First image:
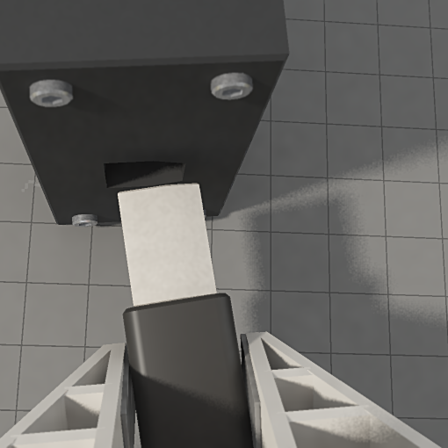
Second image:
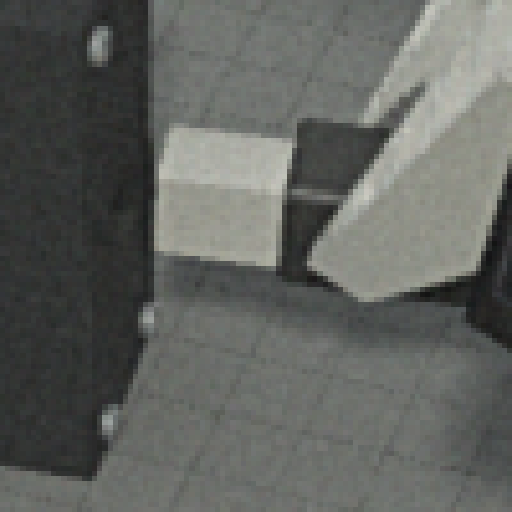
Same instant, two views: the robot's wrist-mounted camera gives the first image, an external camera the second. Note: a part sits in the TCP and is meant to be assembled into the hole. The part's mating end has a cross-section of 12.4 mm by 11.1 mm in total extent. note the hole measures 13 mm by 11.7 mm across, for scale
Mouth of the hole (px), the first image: (144, 174)
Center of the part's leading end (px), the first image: (159, 194)
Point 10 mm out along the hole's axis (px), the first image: (148, 239)
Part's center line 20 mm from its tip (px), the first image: (181, 335)
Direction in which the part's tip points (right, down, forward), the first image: [-0.16, -0.97, 0.19]
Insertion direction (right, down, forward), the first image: [-0.08, -0.96, 0.25]
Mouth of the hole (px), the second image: (123, 216)
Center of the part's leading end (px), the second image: (162, 182)
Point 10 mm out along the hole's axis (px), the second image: (202, 228)
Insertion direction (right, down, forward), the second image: [-0.96, -0.19, 0.20]
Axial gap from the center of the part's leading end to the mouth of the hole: 4.6 mm
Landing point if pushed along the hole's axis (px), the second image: (126, 176)
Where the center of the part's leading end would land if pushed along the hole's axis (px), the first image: (157, 164)

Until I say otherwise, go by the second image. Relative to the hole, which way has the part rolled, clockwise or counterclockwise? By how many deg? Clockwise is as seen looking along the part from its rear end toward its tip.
4° counterclockwise

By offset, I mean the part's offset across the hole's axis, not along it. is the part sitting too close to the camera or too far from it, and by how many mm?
too close to the camera, 1.9 mm

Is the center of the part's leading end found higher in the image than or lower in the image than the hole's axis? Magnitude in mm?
4.8 mm higher

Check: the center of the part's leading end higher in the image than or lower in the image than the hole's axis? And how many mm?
4.8 mm higher

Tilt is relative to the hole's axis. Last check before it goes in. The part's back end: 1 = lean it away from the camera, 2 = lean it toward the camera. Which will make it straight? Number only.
2

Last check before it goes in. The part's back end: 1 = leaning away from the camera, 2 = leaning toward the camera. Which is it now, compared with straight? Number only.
1

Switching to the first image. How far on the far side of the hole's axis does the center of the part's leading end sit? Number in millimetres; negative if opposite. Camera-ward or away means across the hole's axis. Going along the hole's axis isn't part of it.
-4.7

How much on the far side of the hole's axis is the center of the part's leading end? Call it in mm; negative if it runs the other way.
-4.7
